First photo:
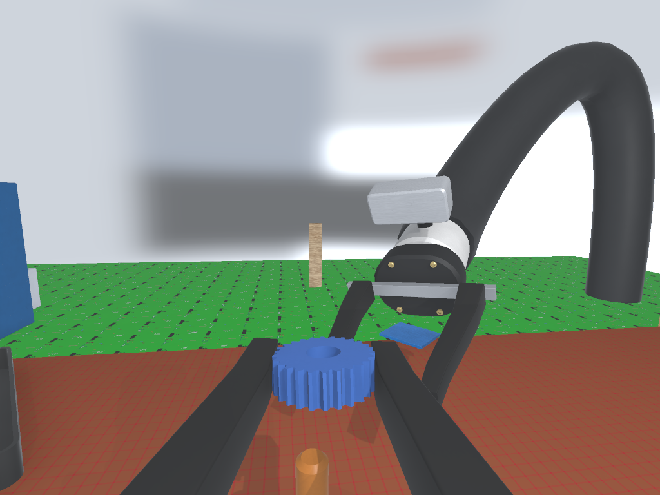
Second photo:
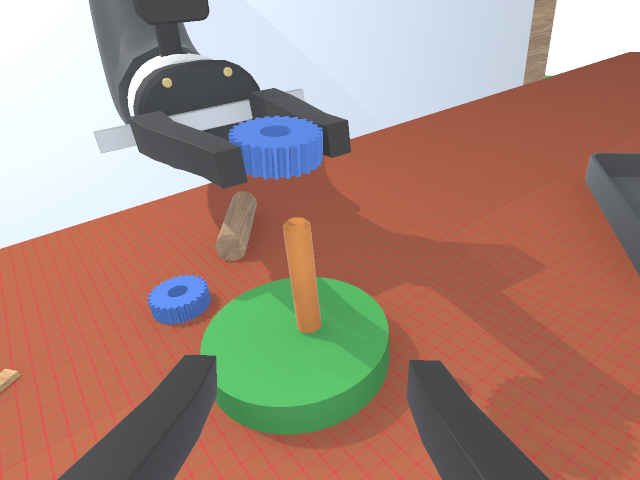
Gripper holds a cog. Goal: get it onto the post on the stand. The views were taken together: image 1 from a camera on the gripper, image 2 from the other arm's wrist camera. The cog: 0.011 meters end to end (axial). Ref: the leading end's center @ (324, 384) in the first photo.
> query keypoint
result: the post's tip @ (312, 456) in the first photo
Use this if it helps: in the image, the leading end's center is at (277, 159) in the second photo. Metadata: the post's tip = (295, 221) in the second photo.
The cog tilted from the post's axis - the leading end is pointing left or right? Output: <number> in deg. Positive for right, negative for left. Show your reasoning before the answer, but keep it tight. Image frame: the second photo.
Leading end at (277, 159)
10 mm back along its center line: (276, 134)
If it were straight, that would be at (273, 134)
The difference has a component of 2.2 px right
At about 2.65 px/mm, that's 2.2 / 2.65 = 0.8 mm
Its upper end leans asin(0.8 / 10) = 5° that way, so its leading end points left
=> -5

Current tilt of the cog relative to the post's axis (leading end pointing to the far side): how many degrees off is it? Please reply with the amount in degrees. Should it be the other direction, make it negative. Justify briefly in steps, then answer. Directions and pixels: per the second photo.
If it were straight, the cog would be seen about 72° from end-on
It's seen about 66° from end-on
Its upper end leans 72 - 66 = 6° to the near side, so its leading end points to the far side
=> 6
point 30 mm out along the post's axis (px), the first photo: (312, 378)
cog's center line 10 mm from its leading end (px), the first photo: (323, 355)
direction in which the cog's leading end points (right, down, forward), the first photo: [0.03, 1.00, 0.03]
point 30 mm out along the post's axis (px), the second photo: (287, 153)
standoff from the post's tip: 28.3 mm
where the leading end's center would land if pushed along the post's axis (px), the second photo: (286, 223)
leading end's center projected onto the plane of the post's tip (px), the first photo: (323, 458)

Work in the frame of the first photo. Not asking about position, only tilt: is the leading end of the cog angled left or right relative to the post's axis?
right

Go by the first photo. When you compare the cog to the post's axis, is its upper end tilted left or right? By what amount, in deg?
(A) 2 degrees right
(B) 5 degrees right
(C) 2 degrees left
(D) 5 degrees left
C

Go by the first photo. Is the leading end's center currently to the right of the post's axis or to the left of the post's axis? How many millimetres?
right, 4.1 mm
